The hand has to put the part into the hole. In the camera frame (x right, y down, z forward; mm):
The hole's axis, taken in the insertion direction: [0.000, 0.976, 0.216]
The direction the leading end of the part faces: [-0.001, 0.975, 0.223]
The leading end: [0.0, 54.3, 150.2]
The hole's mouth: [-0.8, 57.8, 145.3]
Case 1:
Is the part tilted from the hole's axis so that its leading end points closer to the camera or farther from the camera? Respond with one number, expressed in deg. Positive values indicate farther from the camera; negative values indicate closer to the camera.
0

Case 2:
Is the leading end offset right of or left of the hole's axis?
Right

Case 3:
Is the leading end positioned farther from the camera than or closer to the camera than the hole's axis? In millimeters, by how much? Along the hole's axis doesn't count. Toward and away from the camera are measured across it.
6 mm farther
